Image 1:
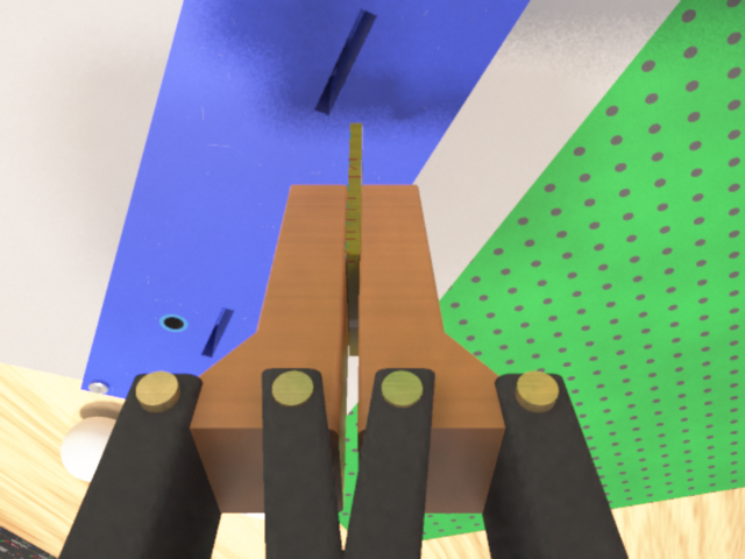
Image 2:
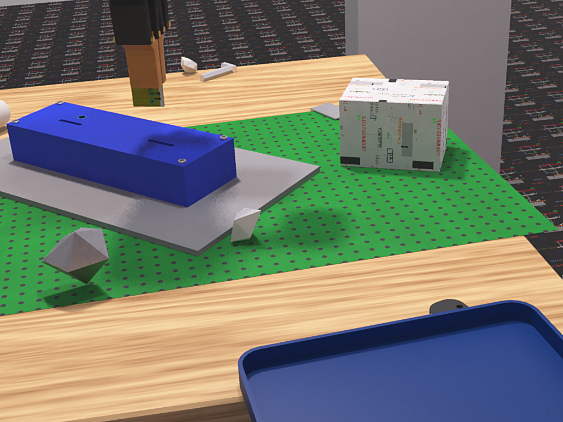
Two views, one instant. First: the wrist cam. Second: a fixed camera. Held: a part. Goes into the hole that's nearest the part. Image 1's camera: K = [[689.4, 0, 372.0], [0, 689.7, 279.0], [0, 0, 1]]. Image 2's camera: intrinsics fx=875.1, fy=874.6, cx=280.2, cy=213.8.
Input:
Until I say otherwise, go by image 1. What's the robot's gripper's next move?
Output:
Turn the part 24.7° clockwise, as seen from its back end. Move the part 3 mm to the left and 5 mm nearer to the camera. Then push it straight in.
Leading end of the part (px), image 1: (357, 177)
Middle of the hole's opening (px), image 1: (344, 65)
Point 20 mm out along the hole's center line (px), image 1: (342, 121)
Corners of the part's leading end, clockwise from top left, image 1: (350, 122), (362, 122), (363, 225), (353, 225)
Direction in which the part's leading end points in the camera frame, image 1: [0.00, -0.73, 0.68]
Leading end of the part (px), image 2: (149, 106)
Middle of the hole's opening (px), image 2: (160, 142)
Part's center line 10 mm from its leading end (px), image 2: (147, 93)
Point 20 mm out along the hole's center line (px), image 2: (157, 118)
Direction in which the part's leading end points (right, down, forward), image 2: [0.04, 0.90, 0.44]
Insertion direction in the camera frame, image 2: [0.05, 0.89, 0.45]
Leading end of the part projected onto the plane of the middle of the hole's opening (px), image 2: (153, 144)
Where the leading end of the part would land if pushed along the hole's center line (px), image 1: (357, 86)
